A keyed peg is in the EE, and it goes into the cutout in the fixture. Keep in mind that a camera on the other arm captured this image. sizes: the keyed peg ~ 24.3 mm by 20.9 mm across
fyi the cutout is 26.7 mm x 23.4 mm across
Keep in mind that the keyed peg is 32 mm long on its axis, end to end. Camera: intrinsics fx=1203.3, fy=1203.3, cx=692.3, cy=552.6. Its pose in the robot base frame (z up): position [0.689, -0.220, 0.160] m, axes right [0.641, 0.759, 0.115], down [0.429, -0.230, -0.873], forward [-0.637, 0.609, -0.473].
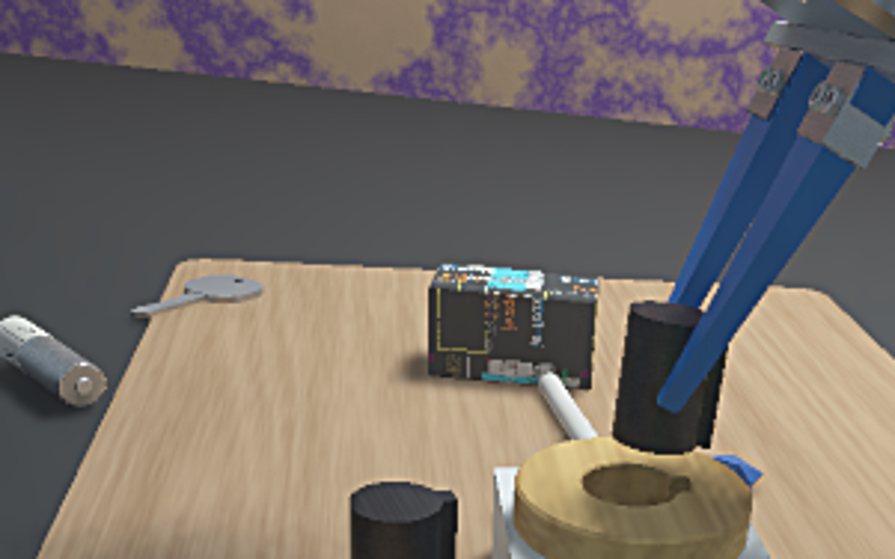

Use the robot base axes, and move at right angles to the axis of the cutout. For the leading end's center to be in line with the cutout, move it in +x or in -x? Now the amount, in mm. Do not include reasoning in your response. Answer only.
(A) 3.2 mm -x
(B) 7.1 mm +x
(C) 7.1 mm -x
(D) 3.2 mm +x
D

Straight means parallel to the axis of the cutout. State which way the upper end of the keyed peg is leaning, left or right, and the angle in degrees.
Right, 3 degrees

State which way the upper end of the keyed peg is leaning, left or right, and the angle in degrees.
Right, 3 degrees

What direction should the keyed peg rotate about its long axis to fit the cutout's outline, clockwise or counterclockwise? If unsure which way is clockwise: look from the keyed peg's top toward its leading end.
counterclockwise

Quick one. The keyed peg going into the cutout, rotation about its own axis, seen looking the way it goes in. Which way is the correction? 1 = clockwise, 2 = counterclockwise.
2

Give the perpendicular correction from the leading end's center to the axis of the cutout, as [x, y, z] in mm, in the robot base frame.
[3.2, -8.9, 0.0]

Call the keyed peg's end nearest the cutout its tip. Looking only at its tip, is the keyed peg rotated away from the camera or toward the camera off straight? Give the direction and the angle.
Toward the camera, 4°

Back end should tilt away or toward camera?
toward

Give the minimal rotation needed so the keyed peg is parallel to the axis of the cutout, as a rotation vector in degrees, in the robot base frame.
[5, 1, 0]

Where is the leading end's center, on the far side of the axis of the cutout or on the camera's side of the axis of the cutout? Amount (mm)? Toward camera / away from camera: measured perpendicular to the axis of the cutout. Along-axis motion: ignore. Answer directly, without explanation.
far side, 8.3 mm

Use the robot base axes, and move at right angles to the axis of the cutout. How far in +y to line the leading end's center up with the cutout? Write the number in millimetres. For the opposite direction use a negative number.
-8.9
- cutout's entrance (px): (629, 483)
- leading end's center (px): (653, 439)
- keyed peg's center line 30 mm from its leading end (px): (672, 319)
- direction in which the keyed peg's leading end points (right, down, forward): [-0.16, 0.90, 0.41]
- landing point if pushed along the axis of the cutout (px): (650, 471)
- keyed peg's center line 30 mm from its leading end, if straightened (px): (666, 321)
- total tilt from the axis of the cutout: 5°
